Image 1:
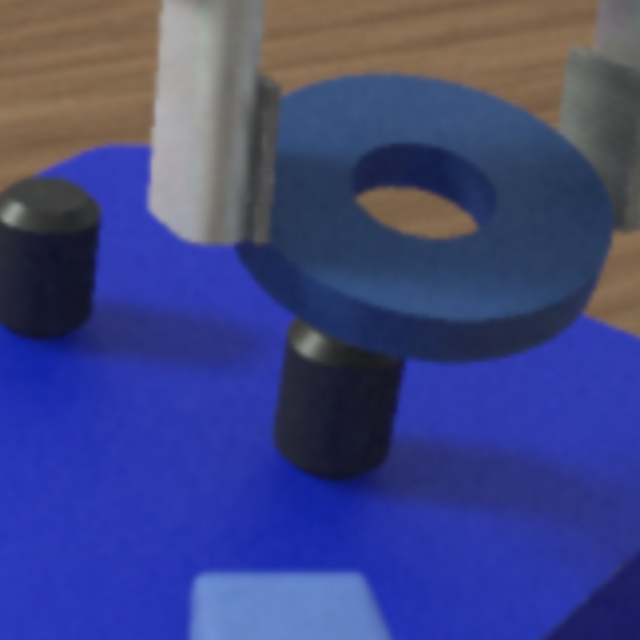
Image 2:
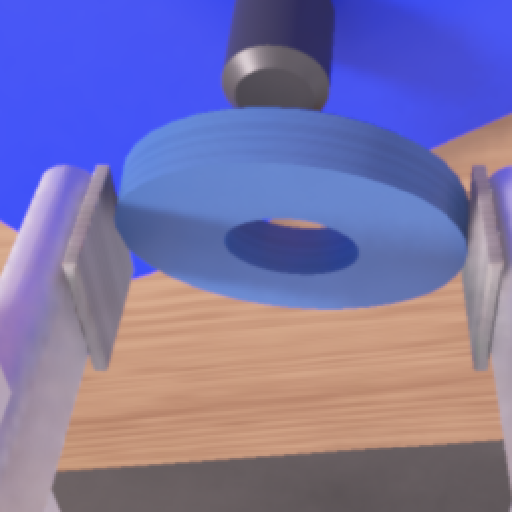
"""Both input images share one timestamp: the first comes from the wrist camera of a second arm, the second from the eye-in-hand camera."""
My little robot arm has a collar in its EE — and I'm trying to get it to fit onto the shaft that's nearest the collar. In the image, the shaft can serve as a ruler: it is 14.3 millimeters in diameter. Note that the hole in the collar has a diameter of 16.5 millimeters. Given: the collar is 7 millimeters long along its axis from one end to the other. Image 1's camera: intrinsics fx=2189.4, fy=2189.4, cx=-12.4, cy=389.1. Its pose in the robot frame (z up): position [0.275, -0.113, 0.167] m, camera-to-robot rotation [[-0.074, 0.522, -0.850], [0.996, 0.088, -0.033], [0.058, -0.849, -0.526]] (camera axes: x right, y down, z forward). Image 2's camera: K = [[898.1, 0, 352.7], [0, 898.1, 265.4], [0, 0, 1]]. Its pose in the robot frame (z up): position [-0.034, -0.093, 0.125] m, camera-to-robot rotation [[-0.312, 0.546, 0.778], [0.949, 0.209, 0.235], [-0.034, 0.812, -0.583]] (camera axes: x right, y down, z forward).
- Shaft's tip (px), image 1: (350, 323)
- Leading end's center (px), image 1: (411, 234)
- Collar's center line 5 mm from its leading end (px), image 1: (420, 200)
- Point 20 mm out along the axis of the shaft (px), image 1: (376, 170)
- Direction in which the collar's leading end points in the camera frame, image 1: [-0.07, 0.71, 0.71]
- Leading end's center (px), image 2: (297, 199)
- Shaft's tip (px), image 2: (274, 98)
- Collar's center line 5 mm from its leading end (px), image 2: (293, 236)
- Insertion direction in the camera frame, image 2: [0.03, -0.81, 0.58]
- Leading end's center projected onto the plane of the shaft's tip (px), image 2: (304, 120)
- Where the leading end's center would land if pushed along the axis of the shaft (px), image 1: (392, 337)
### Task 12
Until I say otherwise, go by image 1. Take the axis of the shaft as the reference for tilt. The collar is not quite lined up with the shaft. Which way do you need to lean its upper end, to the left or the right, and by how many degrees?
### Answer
To the left, 4°
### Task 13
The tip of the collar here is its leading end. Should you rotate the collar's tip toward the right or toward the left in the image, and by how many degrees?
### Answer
Toward the right, 4°
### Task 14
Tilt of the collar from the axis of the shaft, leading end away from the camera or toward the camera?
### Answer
Away
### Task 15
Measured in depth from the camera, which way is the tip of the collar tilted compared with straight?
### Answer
Away from the camera
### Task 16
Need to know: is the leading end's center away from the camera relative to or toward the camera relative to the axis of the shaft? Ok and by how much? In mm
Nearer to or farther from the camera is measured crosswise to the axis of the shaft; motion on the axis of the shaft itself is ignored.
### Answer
1.8 mm toward
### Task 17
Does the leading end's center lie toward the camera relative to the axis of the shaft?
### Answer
Yes
